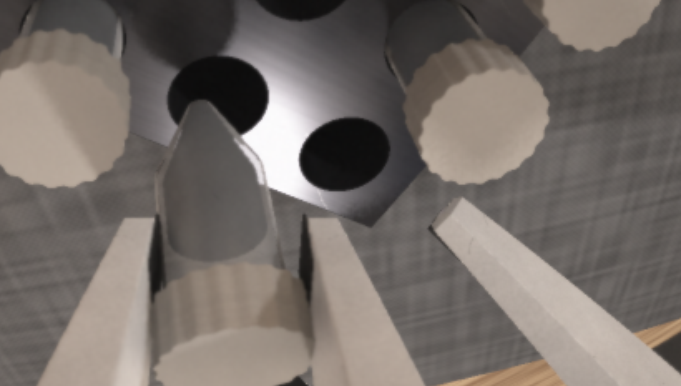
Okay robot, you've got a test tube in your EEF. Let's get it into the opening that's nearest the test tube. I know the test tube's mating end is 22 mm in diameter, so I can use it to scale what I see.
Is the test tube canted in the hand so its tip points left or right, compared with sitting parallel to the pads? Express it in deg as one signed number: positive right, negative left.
-7

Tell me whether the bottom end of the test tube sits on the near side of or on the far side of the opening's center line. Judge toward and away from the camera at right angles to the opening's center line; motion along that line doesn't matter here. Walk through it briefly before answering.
Tip at (200, 108), opening at (218, 100)
Gap along the axis ≈ 8.0 mm
Pushed straight in, it lands at (198, 89)
Its miss has a component of 12.9 px to the near side
Scale that way ≈ 3.68 px/mm
Offset = 12.9 / 3.68 = 3.5 mm
So: near side

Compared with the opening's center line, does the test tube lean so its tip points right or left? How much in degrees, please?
2° left

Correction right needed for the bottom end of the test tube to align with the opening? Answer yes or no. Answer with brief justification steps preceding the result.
Tip at (200, 108), opening at (218, 100)
Gap along the axis ≈ 8.0 mm
Pushed straight in, it lands at (198, 89)
Its miss has a component of 18.7 px left
Scale that way ≈ 4.39 px/mm
Offset = 18.7 / 4.39 = 4.3 mm
So: yes

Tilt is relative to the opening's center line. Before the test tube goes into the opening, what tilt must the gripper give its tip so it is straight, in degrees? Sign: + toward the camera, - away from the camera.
-11°

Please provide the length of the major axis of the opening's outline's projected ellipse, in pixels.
102

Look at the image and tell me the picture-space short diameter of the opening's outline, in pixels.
85

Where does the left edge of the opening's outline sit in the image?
(167, 105)

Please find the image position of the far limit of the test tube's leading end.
(200, 117)

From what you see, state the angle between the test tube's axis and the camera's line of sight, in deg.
44

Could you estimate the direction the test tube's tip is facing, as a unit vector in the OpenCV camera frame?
[-0.13, -0.77, 0.62]

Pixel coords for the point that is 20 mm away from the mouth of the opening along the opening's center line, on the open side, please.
(224, 153)
